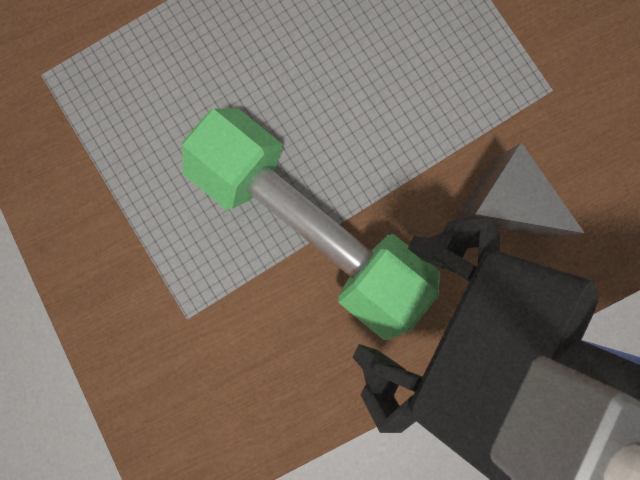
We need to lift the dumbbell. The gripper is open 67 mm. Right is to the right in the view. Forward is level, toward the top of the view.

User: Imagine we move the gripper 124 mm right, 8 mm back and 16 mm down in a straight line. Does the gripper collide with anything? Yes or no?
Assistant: No
